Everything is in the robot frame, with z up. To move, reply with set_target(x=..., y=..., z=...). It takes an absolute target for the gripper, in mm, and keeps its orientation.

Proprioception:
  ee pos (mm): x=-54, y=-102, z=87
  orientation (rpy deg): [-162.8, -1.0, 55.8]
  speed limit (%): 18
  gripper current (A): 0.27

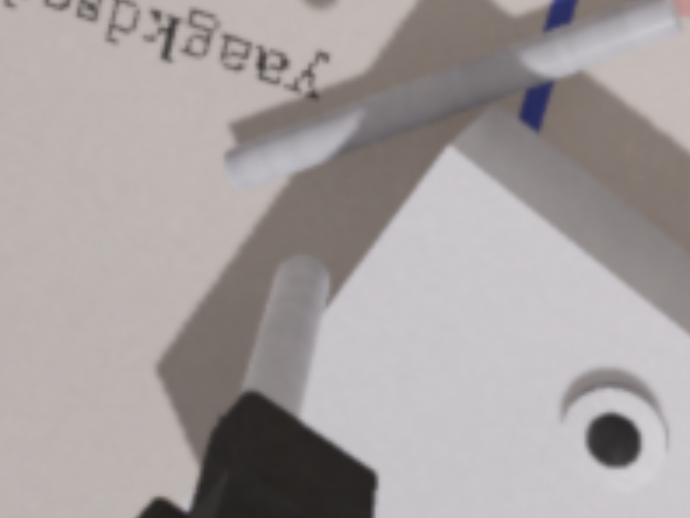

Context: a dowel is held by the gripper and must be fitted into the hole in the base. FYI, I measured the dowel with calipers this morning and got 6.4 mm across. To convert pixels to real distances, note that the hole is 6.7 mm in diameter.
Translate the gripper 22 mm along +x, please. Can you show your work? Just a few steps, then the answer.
Now at x=-54, y=-102, z=87
Move by x=22, y=0, z=0
x: -54 + 22 = -32
y: -102 + 0 = -102
z: 87 + 0 = 87
=> set_target(x=-32, y=-102, z=87)
